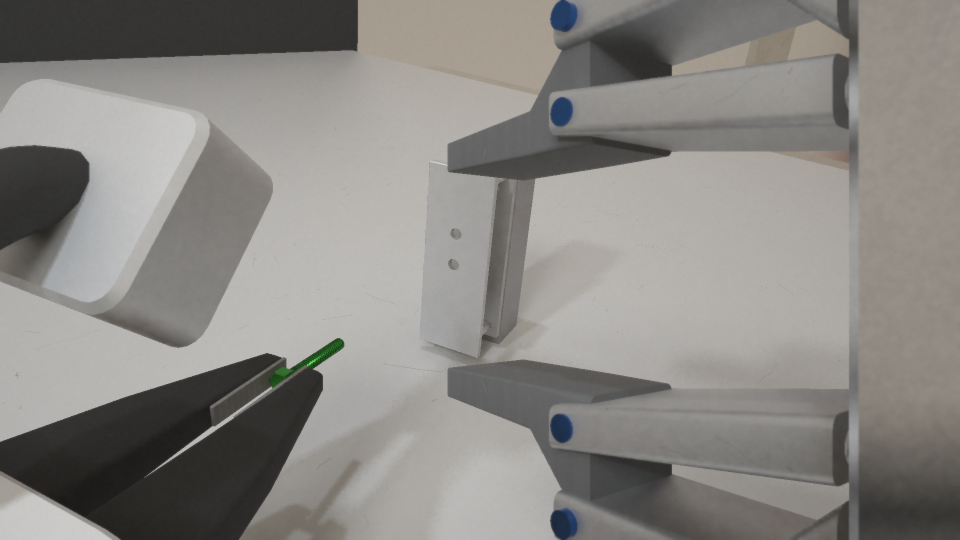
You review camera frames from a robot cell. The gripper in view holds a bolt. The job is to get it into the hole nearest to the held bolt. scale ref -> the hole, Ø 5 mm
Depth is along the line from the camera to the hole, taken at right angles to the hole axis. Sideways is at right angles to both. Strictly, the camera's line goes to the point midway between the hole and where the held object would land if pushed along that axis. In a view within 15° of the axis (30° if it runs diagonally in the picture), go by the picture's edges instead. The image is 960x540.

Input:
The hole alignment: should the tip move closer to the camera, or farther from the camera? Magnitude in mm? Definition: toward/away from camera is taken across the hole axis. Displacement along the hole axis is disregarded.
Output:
Closer, 2 mm

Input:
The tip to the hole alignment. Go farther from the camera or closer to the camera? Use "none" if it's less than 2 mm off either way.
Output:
none

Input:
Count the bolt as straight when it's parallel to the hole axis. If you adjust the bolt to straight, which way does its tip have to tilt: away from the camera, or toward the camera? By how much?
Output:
Toward the camera, 10.8 degrees

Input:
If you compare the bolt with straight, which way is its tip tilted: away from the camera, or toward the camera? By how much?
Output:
Away from the camera, 10.8 degrees

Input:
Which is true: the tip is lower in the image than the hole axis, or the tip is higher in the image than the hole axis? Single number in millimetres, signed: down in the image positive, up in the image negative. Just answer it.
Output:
-2

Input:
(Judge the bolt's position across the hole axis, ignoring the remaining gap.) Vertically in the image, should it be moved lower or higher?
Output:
Lower

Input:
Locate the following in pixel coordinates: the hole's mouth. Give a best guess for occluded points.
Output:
[453, 264]

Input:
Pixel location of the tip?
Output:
[339, 343]

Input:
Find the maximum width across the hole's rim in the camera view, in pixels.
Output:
12 px

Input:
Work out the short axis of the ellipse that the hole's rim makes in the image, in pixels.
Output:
10 px

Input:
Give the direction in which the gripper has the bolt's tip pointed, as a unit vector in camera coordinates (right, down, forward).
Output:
[0.30, -0.23, 0.92]

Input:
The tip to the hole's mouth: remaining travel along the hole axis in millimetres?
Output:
77 mm

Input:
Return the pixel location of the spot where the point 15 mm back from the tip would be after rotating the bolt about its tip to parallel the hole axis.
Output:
[310, 365]

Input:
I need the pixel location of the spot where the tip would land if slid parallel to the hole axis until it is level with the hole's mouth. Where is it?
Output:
[448, 263]

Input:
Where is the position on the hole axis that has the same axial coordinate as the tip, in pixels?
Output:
[345, 345]
